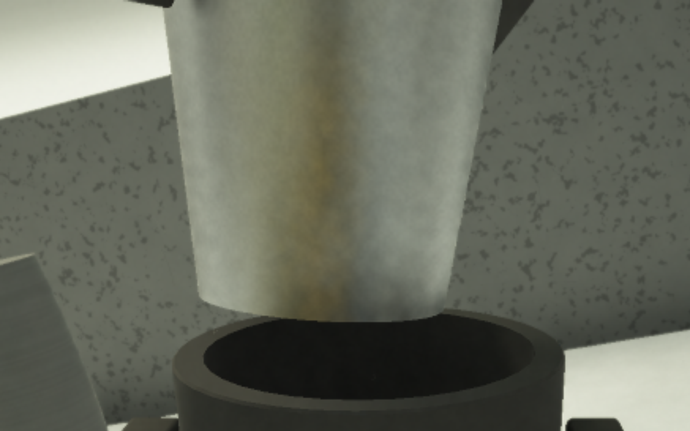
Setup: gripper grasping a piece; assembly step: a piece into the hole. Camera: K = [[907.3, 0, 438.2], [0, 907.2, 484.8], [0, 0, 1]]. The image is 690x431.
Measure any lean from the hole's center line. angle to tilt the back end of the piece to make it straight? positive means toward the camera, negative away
+3°

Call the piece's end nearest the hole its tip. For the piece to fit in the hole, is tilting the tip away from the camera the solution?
Yes

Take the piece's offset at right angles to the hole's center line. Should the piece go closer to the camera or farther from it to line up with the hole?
Closer

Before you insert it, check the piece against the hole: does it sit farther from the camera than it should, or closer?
Farther

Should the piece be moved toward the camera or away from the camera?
toward the camera

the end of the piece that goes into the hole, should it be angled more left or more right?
right

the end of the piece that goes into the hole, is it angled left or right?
left

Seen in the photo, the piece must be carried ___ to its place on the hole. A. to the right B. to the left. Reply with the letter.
A

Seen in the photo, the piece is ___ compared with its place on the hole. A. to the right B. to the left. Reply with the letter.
B

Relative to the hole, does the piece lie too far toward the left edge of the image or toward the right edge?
It lies too far toward the left edge.
